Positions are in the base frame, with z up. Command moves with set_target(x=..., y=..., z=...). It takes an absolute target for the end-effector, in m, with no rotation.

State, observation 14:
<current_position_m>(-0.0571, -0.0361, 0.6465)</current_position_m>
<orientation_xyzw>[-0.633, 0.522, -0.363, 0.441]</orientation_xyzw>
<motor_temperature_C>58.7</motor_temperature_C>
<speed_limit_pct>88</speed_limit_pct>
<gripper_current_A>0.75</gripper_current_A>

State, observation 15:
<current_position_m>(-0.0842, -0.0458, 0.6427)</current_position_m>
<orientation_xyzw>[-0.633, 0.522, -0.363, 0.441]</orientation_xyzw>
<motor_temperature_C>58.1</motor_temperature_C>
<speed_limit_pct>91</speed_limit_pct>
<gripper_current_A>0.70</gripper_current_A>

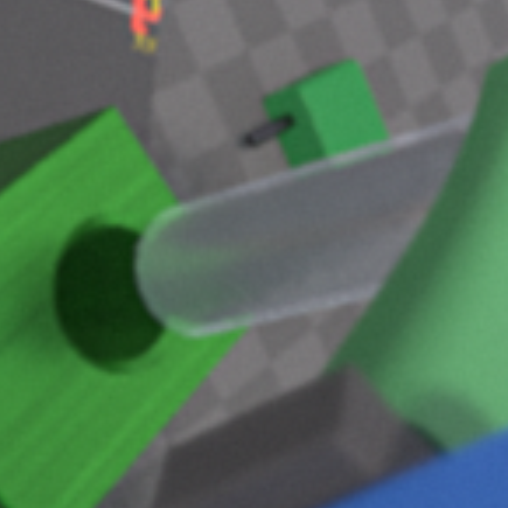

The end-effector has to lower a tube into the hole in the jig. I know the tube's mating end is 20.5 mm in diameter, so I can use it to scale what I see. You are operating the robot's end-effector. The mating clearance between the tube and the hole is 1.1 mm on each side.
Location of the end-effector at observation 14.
(-0.0571, -0.0361, 0.6465)

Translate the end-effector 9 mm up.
set_target(x=-0.0842, y=-0.0458, z=0.6517)
